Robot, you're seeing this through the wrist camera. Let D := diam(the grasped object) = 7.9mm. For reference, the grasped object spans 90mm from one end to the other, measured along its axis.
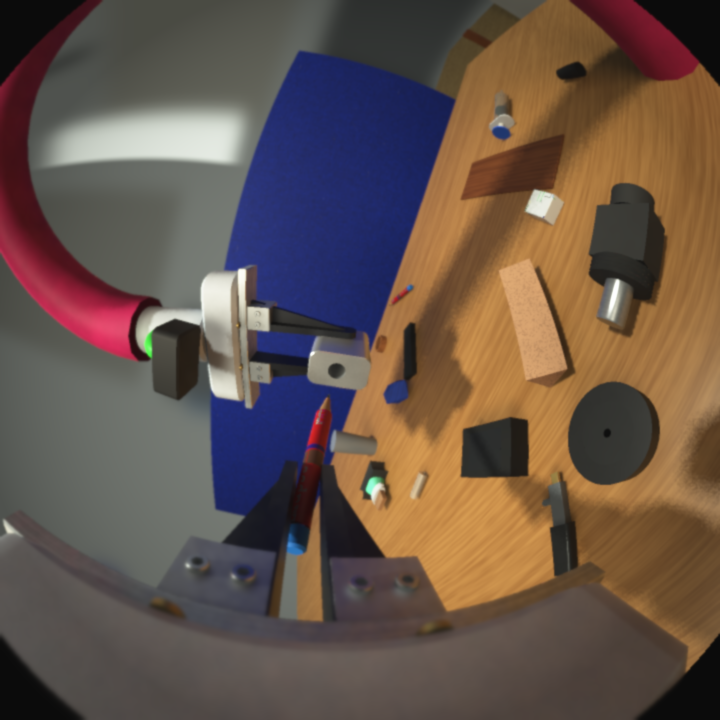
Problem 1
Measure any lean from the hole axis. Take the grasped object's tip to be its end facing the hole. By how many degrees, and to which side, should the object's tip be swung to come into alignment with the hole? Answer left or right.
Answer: 4 degrees, left
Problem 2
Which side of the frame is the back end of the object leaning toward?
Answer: Left
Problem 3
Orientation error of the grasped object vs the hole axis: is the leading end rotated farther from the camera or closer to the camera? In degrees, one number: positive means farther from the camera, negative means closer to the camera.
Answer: 0
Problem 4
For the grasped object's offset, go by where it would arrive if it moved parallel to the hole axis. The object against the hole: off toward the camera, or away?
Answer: toward the camera
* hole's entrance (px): (336, 371)
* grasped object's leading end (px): (329, 394)
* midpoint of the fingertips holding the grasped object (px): (309, 472)
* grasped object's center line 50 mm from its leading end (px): (313, 461)
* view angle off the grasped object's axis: 34°
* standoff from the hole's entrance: 31.1 mm
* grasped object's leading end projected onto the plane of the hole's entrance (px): (332, 367)
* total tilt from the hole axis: 4°
